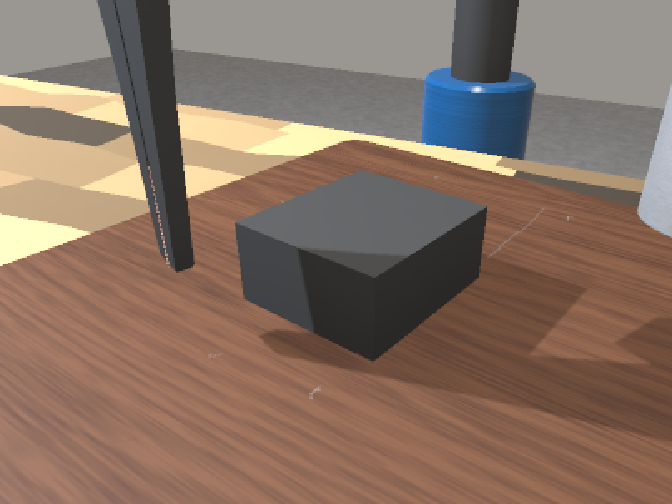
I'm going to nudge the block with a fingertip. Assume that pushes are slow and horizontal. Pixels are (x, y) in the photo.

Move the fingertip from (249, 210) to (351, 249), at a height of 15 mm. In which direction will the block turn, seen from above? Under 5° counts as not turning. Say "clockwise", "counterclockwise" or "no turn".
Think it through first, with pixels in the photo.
In the photo, it goes mostly right.
The center of mass is at (366, 252).
The push's line passes through the center of mass.
Pushing right, through the center of mass, slides it with almost no turn.
Answer: no turn
